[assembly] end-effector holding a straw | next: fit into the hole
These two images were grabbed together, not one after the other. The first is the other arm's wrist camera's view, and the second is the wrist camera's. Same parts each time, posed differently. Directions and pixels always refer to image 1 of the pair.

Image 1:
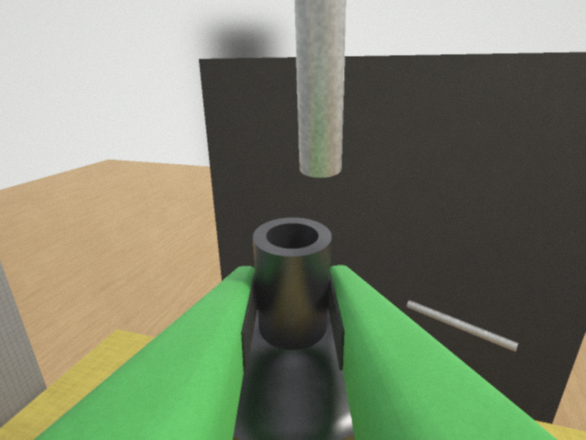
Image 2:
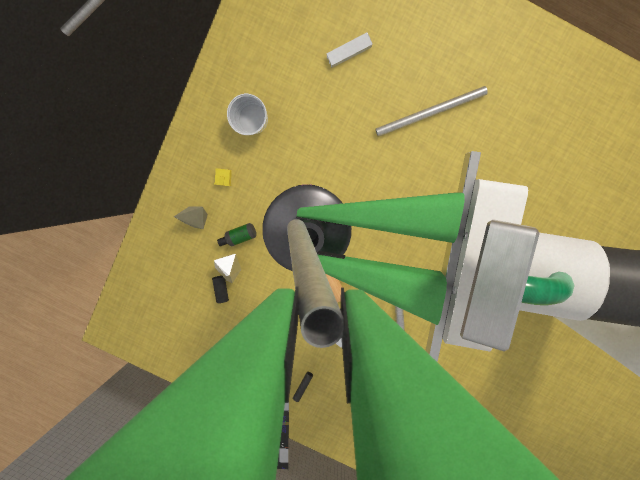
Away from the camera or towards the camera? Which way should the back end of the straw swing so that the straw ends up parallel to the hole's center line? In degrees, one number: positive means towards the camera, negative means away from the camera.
-4

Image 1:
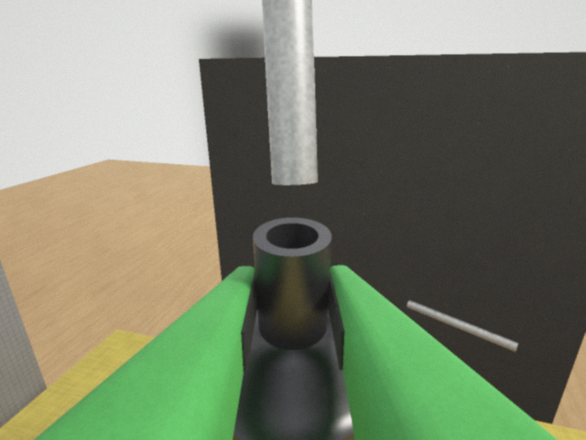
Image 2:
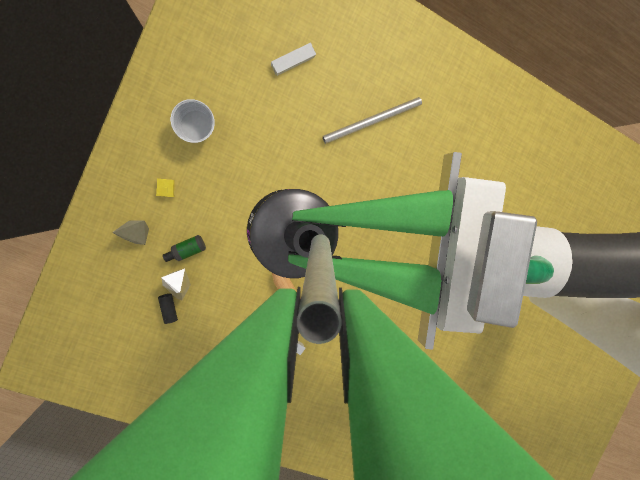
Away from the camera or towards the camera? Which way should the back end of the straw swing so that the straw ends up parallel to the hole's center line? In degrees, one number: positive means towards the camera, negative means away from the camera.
16

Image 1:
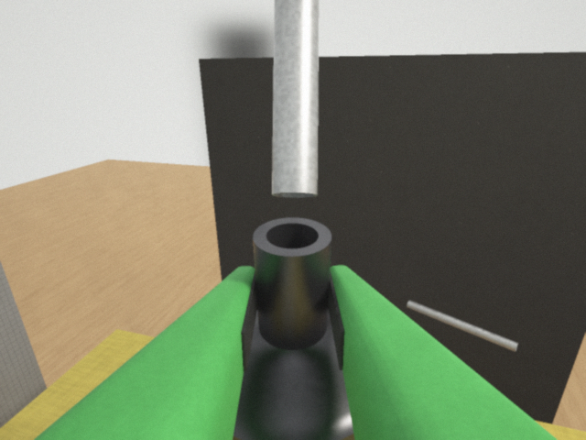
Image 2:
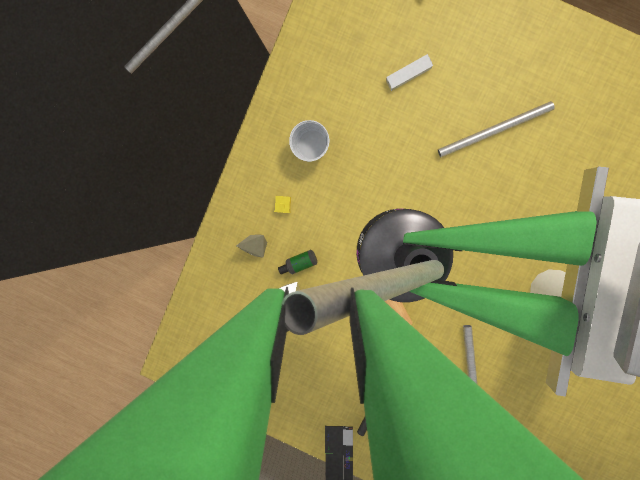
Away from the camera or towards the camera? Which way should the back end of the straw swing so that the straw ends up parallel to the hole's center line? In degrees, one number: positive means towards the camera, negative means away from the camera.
30

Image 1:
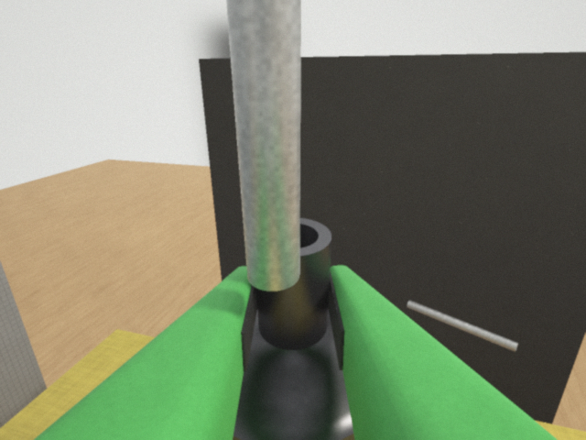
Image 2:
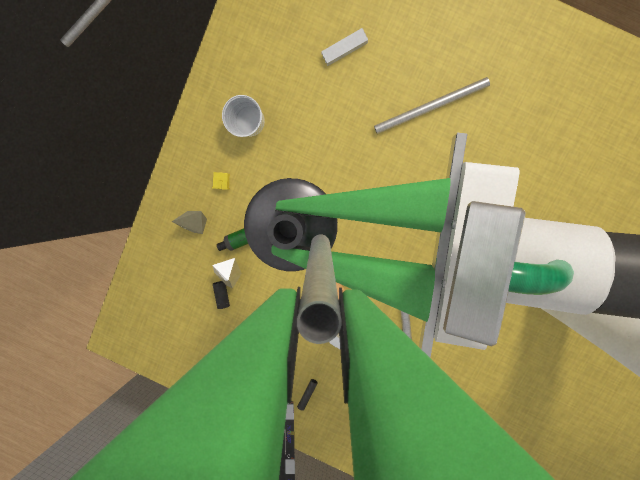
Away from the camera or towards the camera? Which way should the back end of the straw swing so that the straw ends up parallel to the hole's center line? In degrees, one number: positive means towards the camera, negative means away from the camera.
0

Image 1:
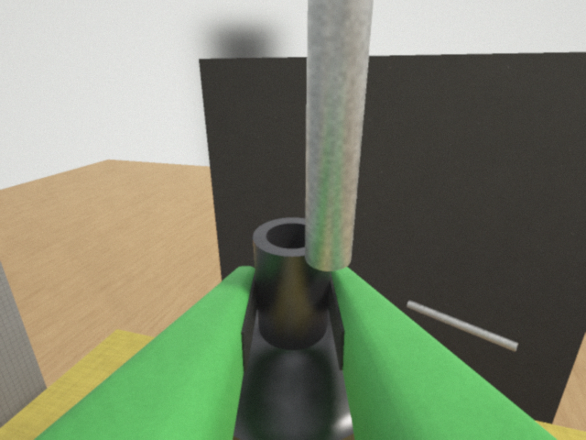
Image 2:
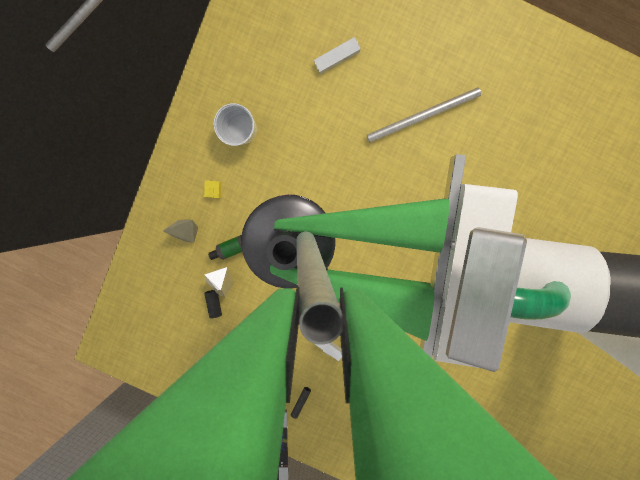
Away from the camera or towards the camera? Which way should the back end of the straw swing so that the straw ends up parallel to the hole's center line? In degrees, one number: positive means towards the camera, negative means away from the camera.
-2
